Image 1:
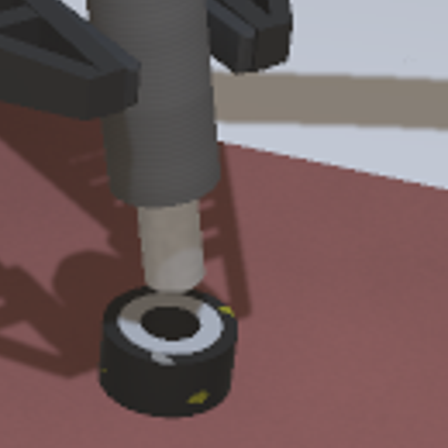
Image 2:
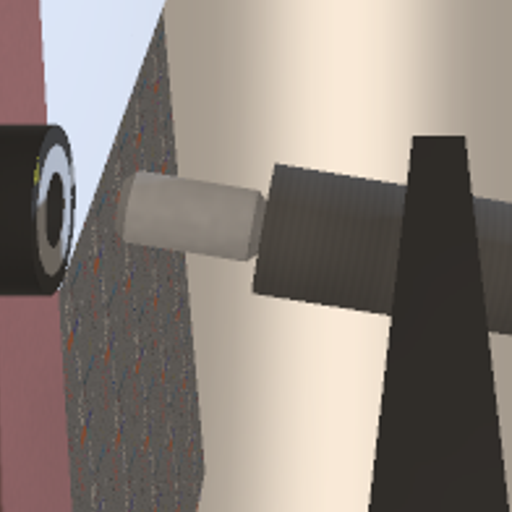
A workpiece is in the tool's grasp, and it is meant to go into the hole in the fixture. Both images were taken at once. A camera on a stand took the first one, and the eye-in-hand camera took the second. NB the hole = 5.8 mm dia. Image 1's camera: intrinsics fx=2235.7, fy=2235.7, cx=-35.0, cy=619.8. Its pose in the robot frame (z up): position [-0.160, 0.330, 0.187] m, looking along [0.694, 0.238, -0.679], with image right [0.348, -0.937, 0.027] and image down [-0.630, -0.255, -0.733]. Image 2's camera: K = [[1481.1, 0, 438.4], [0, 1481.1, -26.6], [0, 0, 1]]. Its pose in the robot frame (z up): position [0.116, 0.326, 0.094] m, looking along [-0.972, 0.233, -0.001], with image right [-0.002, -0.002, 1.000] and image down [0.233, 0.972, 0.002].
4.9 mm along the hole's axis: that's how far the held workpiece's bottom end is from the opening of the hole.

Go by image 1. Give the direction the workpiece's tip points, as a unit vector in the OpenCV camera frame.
[0.15, 0.75, 0.64]
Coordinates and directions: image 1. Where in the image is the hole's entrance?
(170, 323)
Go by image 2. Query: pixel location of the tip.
(120, 204)
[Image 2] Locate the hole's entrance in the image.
(54, 209)
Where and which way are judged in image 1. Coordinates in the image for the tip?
(175, 283)
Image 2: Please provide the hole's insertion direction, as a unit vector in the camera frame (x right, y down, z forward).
[-1.00, 0.00, 0.00]
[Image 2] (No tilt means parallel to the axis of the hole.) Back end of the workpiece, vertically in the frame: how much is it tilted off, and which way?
9.2°, down
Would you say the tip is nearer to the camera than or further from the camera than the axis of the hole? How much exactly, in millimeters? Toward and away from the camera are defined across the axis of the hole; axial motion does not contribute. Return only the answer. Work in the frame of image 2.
0 mm
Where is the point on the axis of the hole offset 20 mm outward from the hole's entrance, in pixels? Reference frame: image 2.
(317, 210)
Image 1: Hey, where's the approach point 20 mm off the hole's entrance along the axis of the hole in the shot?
(190, 137)
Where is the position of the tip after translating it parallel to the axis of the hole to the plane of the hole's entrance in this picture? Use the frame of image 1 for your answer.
(171, 327)
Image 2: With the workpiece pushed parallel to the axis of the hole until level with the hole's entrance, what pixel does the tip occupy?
(56, 204)
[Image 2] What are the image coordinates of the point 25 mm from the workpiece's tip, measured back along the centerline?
(442, 257)
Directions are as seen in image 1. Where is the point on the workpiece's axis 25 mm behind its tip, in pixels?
(149, 35)
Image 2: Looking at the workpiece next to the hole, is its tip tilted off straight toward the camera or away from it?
Its tip is tilted off toward the camera.
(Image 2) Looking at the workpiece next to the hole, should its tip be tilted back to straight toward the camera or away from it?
Its tip should be tilted back away from the camera.
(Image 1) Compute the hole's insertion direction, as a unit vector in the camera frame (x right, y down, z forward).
[-0.03, 0.73, 0.68]
